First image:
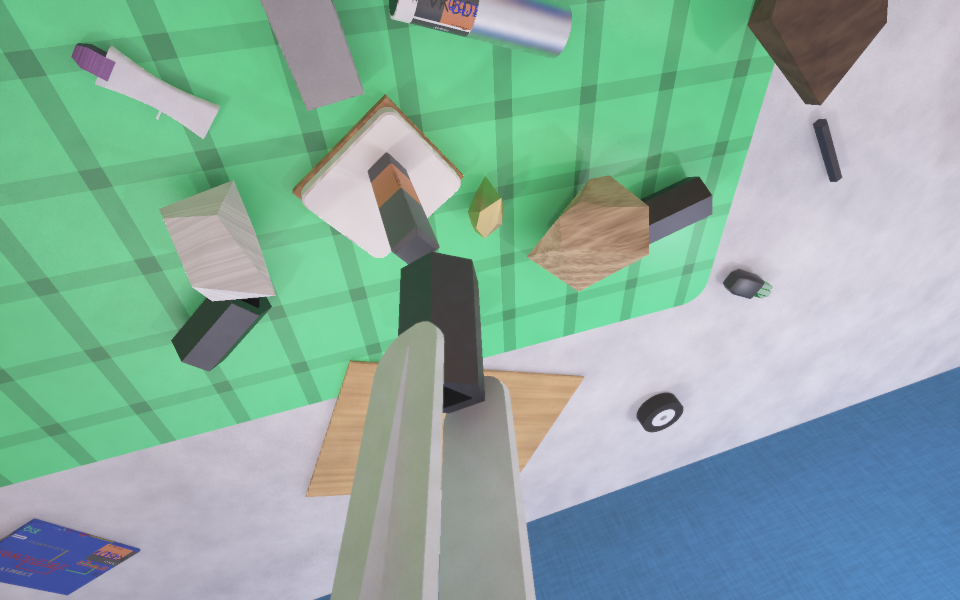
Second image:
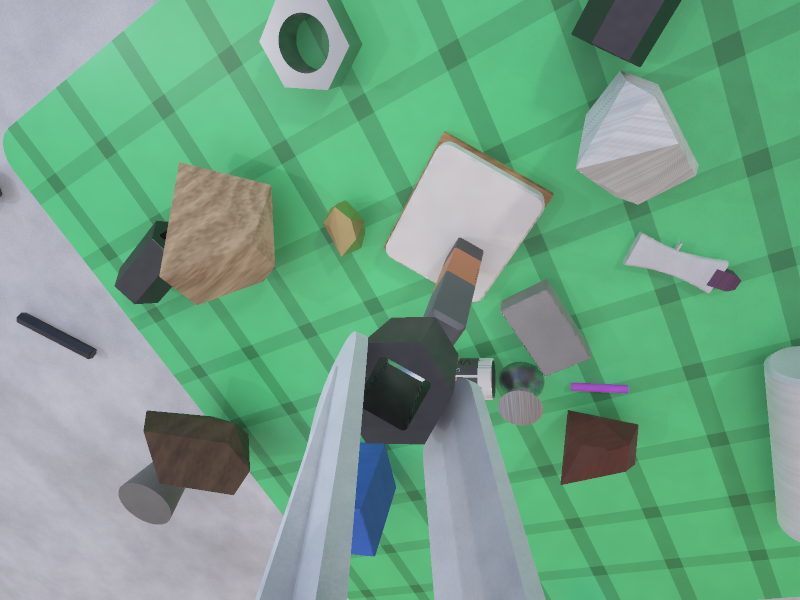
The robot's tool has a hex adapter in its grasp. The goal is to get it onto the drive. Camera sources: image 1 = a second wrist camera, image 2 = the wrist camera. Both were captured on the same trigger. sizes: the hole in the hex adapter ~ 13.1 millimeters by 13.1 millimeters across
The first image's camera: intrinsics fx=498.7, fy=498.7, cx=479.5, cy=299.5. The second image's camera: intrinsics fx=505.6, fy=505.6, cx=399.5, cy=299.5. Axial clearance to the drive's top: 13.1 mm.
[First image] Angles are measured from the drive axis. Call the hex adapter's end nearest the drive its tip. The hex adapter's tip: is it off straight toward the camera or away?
Toward, by 15°.
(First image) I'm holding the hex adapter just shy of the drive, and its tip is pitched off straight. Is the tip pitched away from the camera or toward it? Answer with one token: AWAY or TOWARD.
TOWARD
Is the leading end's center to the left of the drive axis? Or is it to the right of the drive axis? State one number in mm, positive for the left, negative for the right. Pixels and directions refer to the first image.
-4.6
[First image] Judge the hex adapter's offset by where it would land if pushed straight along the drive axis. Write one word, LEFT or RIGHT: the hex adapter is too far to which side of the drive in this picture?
RIGHT
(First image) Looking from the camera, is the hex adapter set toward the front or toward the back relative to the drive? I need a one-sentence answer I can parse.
It is set toward the back.
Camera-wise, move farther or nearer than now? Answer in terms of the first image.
Nearer
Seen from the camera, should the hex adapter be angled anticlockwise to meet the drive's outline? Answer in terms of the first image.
No
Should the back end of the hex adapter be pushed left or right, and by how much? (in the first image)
Right, 17°
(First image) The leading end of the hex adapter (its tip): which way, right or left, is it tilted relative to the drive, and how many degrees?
Right, 17°
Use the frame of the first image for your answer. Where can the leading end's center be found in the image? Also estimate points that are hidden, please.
(440, 275)
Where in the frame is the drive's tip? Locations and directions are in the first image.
(416, 251)
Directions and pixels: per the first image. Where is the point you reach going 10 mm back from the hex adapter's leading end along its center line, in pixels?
(440, 300)
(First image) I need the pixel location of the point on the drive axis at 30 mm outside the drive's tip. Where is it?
(436, 304)
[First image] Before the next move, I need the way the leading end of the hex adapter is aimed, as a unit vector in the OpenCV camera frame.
[-0.05, -0.85, 0.53]
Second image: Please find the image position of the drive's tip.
(439, 333)
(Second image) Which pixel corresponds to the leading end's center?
(414, 354)
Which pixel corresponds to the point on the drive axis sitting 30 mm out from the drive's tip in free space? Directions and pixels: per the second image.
(421, 390)
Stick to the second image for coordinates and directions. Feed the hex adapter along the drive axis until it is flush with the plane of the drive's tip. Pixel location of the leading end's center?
(422, 332)
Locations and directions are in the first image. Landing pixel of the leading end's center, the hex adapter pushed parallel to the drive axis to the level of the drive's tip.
(431, 253)
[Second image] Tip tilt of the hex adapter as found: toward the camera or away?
As found, the tip is tilted 23° away from the camera.
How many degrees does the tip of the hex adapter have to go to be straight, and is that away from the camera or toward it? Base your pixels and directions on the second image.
23°, toward the camera
